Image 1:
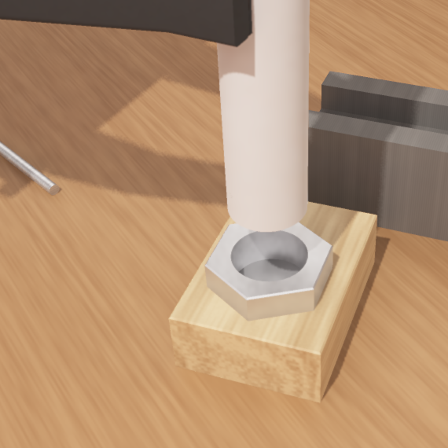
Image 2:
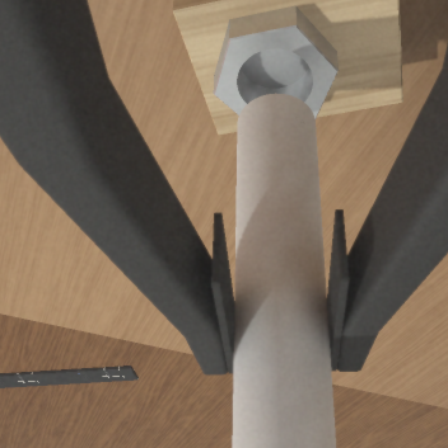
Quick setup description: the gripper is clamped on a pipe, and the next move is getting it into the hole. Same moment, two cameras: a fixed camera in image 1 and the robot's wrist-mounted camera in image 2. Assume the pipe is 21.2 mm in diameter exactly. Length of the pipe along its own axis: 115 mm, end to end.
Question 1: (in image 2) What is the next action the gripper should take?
It's lined up and straight, so slide it straight in.
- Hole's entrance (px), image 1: (269, 254)
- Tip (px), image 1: (267, 205)
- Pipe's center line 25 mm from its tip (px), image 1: (265, 127)
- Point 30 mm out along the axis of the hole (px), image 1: (265, 167)
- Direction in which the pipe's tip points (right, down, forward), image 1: [0.01, 0.75, 0.66]
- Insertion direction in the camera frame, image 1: [0.02, 0.75, 0.66]
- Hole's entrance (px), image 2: (275, 83)
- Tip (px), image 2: (276, 126)
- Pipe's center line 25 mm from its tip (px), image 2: (278, 197)
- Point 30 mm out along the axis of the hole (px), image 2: (276, 160)
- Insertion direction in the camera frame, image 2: [-0.02, -0.88, 0.47]
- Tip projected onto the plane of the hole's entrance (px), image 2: (275, 83)
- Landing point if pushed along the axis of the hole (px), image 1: (269, 254)
